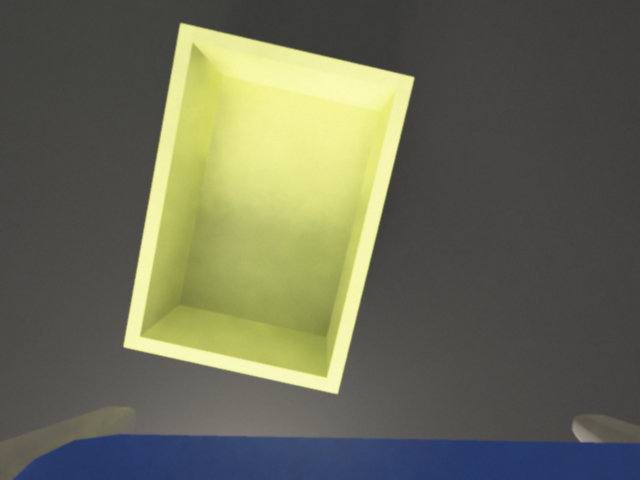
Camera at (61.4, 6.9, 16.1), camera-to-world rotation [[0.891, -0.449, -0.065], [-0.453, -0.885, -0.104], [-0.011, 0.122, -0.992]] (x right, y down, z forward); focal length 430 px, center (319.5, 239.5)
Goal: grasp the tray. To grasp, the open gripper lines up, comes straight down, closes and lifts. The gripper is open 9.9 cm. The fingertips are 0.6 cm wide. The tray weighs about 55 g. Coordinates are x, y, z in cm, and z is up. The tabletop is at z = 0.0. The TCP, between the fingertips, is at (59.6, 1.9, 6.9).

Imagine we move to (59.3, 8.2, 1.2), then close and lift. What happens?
It's held firmly, and lifts cleanly.

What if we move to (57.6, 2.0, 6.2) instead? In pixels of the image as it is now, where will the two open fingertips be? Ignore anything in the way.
(78, 434) and (479, 441)

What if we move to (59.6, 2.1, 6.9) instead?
(133, 412) and (570, 419)

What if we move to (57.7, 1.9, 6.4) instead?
(79, 437) and (487, 445)

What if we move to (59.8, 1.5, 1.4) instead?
(215, 341) and (494, 345)
